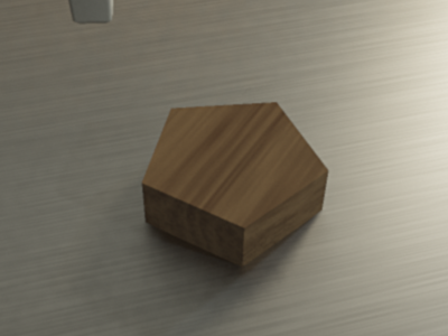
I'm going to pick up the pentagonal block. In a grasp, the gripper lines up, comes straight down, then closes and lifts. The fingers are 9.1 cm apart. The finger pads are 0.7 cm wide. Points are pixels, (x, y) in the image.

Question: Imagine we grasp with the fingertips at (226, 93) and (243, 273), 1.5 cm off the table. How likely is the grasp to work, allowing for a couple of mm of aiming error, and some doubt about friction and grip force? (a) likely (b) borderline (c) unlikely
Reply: a
